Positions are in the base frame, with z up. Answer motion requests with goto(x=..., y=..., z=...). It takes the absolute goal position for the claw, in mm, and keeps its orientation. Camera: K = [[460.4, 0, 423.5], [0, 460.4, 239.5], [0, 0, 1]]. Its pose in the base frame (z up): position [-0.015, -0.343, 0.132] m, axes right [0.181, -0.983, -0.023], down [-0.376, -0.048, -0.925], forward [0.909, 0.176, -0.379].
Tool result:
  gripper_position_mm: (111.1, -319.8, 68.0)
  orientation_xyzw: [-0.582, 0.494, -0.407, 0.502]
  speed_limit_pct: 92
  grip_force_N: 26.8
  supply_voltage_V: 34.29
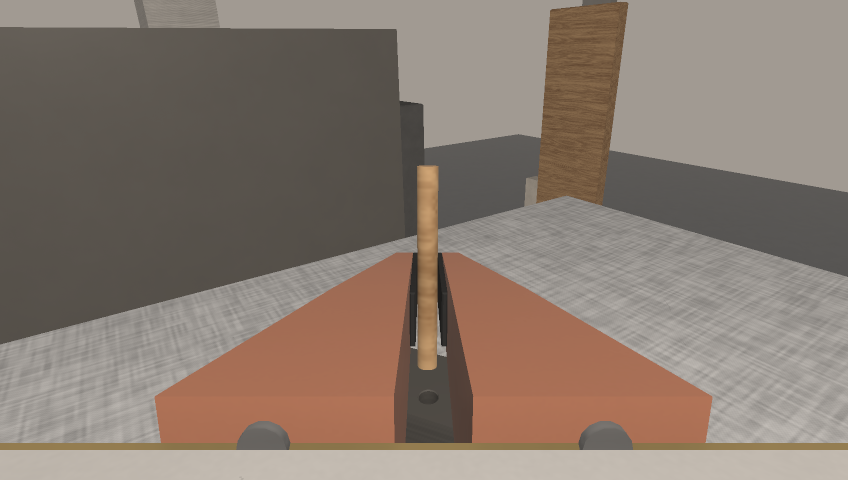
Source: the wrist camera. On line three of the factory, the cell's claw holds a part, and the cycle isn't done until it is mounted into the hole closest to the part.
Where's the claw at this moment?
(111.1, -319.8, 68.0)
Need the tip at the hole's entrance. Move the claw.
goto(x=113.7, y=-319.4, z=53.3)
